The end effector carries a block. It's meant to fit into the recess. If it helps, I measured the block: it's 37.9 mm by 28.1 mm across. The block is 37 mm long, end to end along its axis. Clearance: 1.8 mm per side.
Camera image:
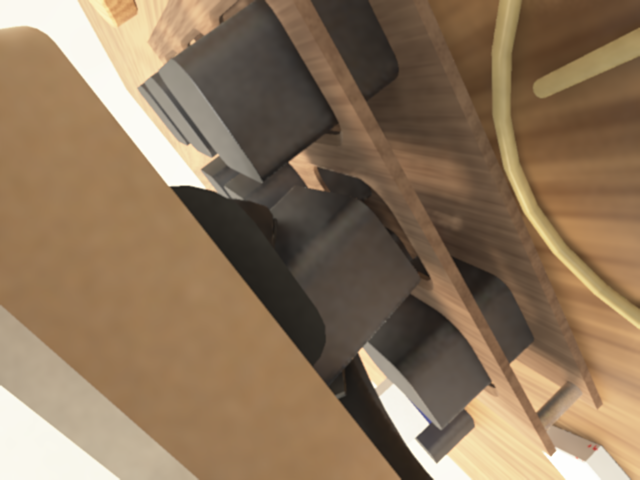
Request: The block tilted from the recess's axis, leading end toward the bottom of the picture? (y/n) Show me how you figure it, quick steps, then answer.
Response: Leading end at (352, 231)
10 mm back along its center line: (325, 259)
If it were straight, that would be at (322, 256)
The difference has a component of 4.5 px toward the bottom of the picture
At about 4.06 px/mm, that's 4.5 / 4.06 = 1.1 mm
Its rear end leans asin(1.1 / 10) = 6° that way, so its leading end points toward the top of the picture
Answer: no

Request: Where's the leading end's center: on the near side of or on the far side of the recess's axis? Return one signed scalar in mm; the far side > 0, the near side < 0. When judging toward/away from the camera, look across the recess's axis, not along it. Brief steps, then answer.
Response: Leading end at (352, 231), recess at (363, 223)
Gap along the axis ≈ 4.9 mm
Pushed straight in, it lands at (367, 219)
Its miss has a component of 5.5 px to the near side
Scale that way ≈ 1.0 px/mm
Offset = 5.5 / 1.0 = 5.5 mm
Answer: -5.5

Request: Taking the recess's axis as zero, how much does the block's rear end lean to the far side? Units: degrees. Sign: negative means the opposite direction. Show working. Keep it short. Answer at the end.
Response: If it were straight, the block would be seen about 77° from end-on
It's seen about 74° from end-on
Its rear end leans 77 - 74 = 3° to the near side, so its leading end points to the far side
Answer: -3

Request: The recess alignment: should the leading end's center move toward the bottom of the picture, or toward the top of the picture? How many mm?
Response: down, 0.3 mm

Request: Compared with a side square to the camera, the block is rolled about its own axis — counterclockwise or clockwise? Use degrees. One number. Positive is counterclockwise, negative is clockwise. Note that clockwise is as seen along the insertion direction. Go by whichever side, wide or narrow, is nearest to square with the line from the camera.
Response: -29

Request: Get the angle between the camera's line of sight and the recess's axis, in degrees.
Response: 75 deg

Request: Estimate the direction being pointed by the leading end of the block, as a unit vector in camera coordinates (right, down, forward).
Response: [0.68, -0.70, 0.21]

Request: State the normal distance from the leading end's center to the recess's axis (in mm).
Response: 5.5 mm
